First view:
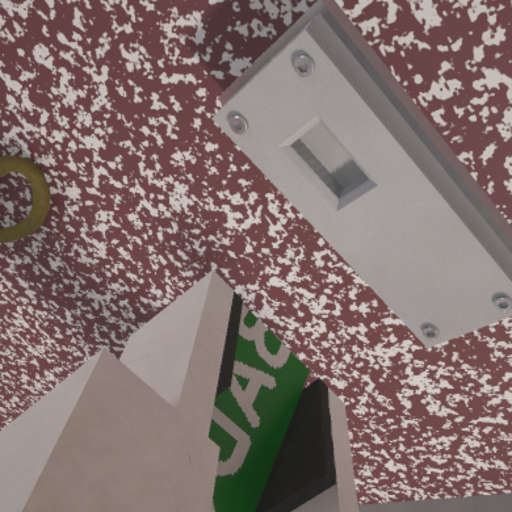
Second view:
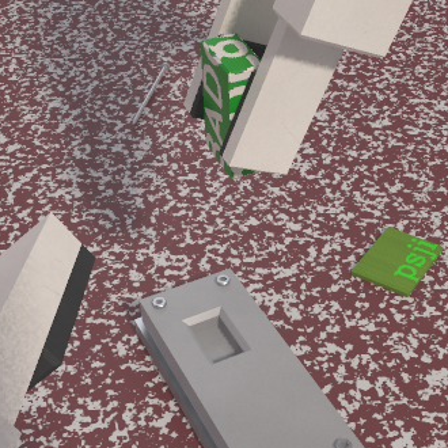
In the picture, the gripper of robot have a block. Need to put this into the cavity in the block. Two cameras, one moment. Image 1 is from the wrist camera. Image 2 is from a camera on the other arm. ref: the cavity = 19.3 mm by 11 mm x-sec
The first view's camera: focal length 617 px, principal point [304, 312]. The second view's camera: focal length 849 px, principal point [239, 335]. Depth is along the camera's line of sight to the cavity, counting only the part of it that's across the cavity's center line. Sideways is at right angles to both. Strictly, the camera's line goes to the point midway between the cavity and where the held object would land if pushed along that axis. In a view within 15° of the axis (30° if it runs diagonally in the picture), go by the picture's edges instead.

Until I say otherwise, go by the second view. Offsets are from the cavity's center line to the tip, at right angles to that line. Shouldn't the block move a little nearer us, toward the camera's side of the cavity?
Yes

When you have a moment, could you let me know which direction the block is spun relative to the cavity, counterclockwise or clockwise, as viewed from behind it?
Clockwise

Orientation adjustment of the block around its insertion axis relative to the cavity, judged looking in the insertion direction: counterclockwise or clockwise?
counterclockwise

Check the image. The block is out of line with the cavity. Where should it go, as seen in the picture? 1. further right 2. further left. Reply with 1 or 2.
2

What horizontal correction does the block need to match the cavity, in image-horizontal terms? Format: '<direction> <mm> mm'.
left 8.3 mm

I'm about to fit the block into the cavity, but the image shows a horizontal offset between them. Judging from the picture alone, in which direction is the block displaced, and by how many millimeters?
Right, 8.3 mm.
